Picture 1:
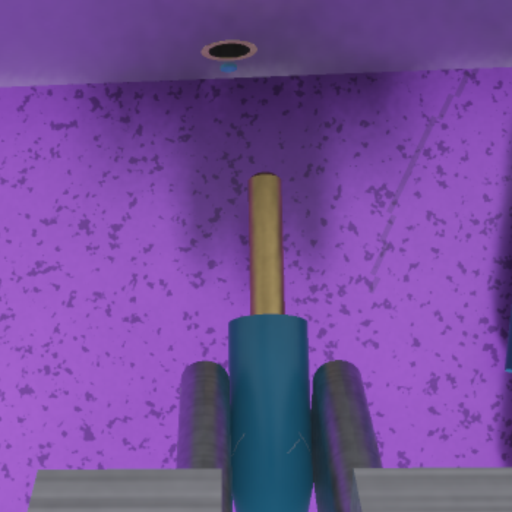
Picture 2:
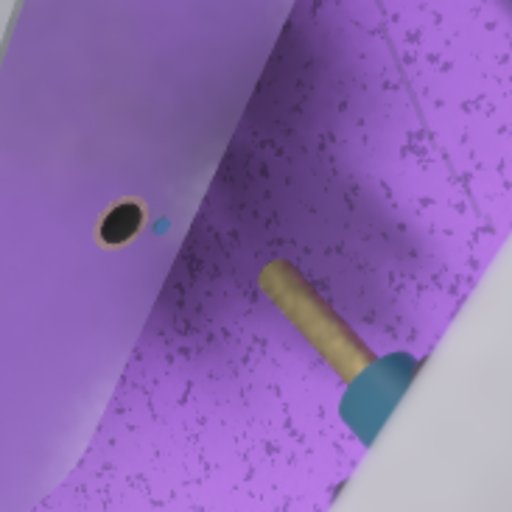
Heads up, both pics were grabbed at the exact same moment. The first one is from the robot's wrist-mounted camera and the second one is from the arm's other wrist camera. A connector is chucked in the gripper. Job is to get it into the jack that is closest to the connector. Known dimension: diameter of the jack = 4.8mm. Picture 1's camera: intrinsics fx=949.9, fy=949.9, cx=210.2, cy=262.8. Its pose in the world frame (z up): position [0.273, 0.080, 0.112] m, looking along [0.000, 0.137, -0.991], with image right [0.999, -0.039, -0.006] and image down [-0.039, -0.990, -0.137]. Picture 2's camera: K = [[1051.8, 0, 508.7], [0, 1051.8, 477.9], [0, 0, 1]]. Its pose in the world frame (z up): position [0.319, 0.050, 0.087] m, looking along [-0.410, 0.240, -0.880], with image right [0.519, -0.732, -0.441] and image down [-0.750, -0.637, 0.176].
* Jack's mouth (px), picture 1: [229, 50]
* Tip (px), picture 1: [264, 176]
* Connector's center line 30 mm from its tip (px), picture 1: [270, 429]
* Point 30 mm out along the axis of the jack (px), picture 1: [240, 312]
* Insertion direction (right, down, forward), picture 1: [-0.04, -0.99, 0.14]
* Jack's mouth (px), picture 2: [121, 223]
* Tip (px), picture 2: [272, 271]
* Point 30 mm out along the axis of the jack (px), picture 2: [331, 412]
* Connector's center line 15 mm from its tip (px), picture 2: [360, 368]
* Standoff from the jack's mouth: 13.3 mm
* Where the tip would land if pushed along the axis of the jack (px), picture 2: [184, 194]
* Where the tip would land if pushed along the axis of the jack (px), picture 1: [259, 68]
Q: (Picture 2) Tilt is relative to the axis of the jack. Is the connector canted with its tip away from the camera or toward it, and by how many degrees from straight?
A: Tip away from the camera, 7°
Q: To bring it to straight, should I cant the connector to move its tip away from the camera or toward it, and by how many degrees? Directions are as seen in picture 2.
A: Tip toward the camera, 7°
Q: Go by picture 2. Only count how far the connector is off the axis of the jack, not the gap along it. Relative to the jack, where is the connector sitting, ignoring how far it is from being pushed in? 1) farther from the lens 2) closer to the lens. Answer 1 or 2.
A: 1
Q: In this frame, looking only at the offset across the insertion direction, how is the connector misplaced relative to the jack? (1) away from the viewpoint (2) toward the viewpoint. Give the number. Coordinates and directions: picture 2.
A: 1
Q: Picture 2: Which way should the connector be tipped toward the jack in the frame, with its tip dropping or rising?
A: dropping
